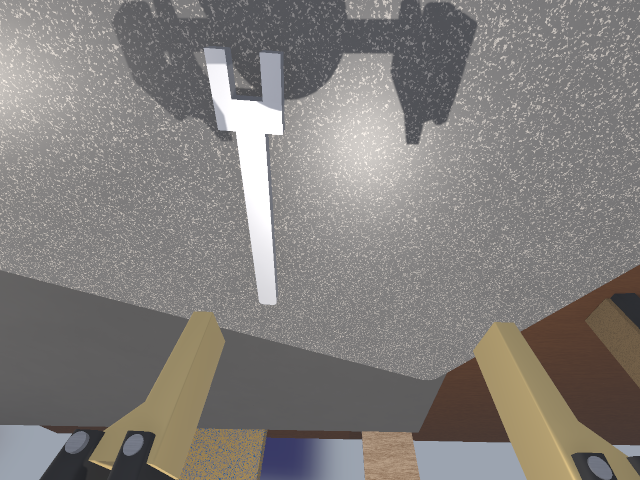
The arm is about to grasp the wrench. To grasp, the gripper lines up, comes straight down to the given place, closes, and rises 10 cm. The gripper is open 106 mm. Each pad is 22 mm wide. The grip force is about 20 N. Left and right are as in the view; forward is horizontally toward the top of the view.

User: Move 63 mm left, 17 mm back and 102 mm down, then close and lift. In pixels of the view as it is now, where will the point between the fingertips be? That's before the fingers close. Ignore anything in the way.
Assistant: (256, 216)

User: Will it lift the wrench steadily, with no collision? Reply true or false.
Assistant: false
